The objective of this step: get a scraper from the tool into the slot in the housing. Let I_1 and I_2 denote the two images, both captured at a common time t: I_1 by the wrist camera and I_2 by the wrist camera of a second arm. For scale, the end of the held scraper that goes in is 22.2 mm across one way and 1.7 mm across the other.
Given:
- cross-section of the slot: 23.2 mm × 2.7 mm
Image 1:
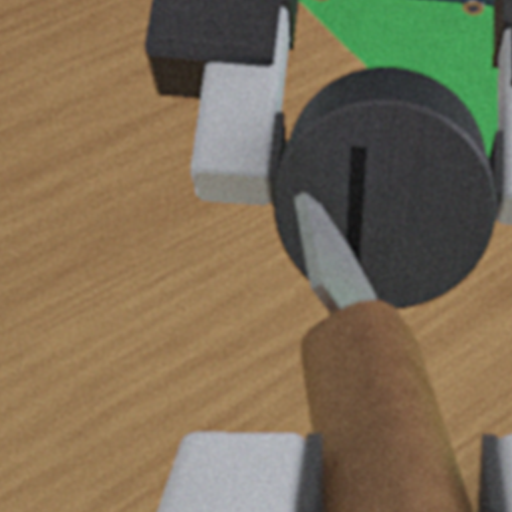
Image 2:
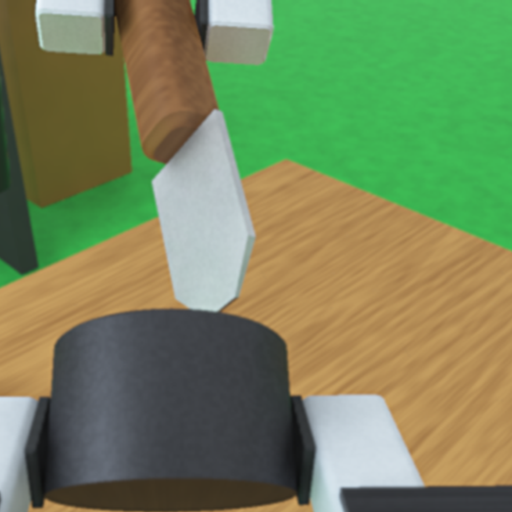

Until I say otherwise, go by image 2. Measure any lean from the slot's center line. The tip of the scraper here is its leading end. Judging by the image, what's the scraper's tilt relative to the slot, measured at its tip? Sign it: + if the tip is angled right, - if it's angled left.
10°

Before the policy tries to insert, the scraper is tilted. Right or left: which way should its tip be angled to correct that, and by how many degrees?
Left, 10 degrees

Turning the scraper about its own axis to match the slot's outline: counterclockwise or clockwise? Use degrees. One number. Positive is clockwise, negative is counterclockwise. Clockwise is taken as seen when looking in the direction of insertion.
34

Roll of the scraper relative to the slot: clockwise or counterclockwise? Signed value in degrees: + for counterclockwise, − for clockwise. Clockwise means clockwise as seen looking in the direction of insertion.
34

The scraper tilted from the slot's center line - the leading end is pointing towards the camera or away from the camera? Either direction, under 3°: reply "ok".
Towards

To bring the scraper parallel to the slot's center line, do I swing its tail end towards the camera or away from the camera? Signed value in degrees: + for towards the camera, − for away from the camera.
4

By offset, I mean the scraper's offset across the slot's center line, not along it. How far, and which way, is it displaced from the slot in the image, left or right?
3.7 mm right

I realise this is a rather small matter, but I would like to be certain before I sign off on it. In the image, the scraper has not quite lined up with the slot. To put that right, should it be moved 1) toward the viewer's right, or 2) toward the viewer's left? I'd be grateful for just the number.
2

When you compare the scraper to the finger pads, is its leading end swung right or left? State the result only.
Right

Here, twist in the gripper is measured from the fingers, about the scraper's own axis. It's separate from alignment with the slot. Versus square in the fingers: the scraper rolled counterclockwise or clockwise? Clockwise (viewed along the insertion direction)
Counterclockwise
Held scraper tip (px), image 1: [331, 225]
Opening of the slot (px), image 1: [355, 210]
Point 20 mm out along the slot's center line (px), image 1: [350, 257]
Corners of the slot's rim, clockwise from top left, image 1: [350, 145], [367, 146], [359, 271], [343, 270]
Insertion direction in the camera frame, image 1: [-0.04, -0.48, 0.87]
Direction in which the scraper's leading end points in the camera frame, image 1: [-0.20, -0.55, 0.81]
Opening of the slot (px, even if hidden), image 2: [201, 352]
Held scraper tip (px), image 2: [222, 308]
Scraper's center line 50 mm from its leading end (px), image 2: [172, 94]
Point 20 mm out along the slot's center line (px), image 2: [199, 247]
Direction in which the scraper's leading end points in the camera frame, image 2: [0.18, 0.89, -0.42]
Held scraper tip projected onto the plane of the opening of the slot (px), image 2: [223, 351]
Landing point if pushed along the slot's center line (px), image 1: [333, 208]
